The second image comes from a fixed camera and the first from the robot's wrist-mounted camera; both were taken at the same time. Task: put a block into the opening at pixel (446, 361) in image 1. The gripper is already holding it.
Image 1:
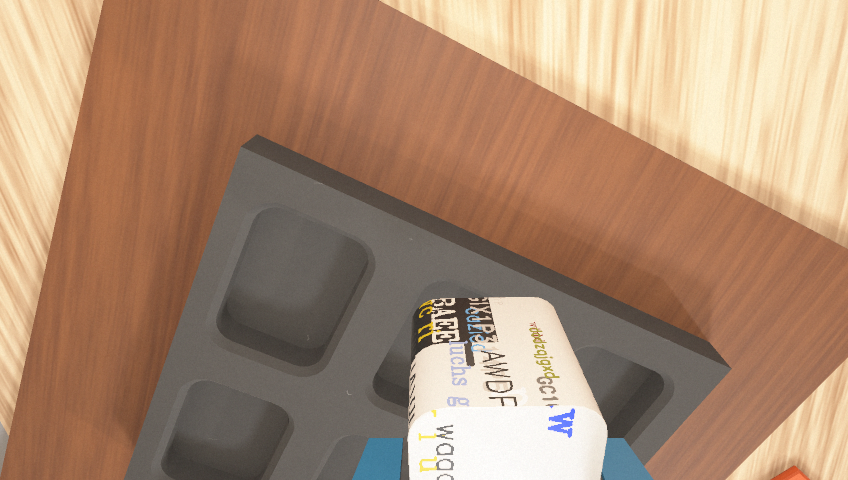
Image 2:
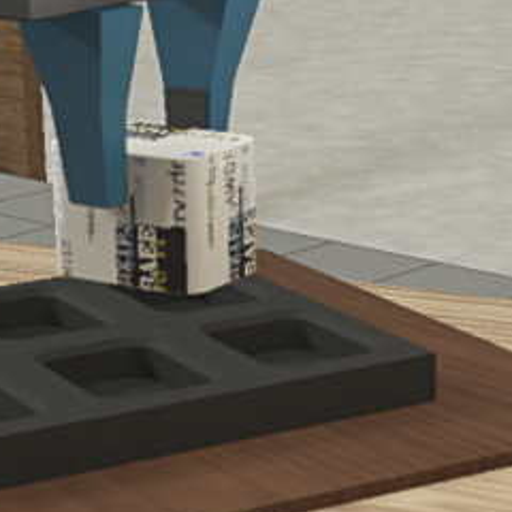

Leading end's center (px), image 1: [482, 382]
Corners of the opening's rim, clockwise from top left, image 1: [431, 277], [534, 322], [459, 433], [364, 396]
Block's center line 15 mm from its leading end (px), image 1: [491, 434]
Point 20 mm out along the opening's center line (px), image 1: [449, 412]
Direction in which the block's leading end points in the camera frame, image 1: [0.00, -0.40, 0.92]
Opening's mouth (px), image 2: [127, 366]
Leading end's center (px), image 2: [157, 270]
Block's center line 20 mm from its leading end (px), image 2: [154, 187]
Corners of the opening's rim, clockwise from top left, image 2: [34, 355], [143, 336], [223, 377], [108, 399]
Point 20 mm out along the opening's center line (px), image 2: [123, 287]
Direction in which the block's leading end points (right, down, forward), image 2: [0.01, 0.95, 0.31]
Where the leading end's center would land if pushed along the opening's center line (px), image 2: [161, 382]
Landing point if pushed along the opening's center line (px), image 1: [472, 313]
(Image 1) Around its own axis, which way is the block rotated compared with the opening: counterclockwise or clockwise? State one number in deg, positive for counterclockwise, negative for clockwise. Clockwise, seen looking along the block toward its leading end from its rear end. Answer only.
27
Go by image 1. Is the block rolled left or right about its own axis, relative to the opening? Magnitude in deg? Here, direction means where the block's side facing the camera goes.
27° left
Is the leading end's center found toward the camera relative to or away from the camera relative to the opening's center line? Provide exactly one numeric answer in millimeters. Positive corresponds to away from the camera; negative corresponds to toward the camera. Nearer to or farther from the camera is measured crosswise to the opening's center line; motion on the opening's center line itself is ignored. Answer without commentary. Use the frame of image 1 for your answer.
-15
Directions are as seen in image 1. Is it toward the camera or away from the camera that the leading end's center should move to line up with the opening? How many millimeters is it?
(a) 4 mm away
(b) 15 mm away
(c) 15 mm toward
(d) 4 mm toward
b
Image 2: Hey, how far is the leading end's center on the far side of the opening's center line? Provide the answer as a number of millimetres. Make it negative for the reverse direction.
-14
